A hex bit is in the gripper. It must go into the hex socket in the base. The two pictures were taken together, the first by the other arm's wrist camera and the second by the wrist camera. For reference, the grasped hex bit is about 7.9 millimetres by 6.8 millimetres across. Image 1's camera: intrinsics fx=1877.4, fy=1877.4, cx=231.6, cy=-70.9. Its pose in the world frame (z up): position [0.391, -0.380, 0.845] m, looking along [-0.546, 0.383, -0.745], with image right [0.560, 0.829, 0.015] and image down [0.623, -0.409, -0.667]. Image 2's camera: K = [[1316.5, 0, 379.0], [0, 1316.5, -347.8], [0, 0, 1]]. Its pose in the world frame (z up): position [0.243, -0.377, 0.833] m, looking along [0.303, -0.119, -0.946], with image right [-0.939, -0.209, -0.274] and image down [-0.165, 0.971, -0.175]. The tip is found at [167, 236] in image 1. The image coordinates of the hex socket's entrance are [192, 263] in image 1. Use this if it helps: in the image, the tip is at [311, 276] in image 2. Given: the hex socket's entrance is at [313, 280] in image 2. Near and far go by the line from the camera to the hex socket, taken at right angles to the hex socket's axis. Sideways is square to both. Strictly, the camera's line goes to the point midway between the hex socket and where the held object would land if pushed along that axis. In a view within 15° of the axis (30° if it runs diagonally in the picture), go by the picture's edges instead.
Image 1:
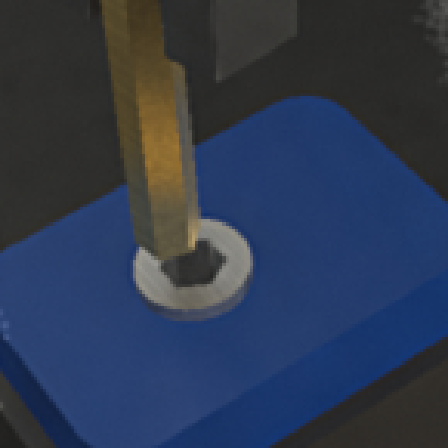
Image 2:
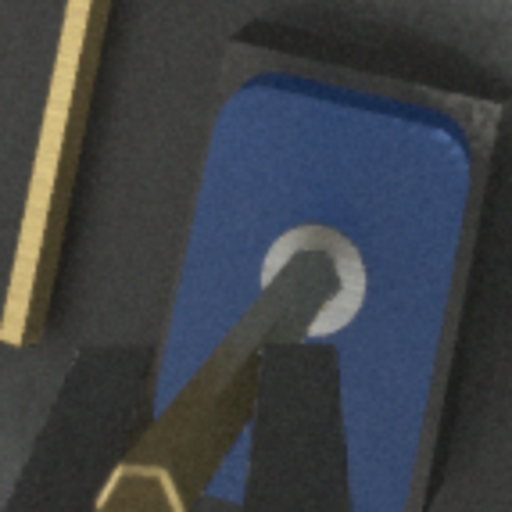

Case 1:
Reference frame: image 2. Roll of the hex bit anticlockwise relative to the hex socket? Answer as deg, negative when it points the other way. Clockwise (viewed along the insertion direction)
11
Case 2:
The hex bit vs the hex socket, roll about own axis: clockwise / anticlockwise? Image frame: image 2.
anticlockwise
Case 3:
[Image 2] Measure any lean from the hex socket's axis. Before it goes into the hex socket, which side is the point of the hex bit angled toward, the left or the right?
It's angled toward the right.
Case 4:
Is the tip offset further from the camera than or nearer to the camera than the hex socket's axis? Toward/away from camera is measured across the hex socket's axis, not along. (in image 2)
nearer
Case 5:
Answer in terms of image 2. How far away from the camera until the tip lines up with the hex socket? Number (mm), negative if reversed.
2
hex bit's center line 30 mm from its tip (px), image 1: [146, 60]
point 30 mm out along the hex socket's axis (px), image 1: [161, 79]
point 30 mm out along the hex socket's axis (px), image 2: [278, 369]
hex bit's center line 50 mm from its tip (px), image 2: [194, 437]
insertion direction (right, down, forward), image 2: [0.08, 0.14, 0.99]
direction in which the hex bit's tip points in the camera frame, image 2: [0.17, 0.16, 0.97]
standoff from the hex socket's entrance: 6 mm
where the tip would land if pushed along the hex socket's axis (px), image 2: [317, 261]
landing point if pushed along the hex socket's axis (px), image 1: [174, 273]
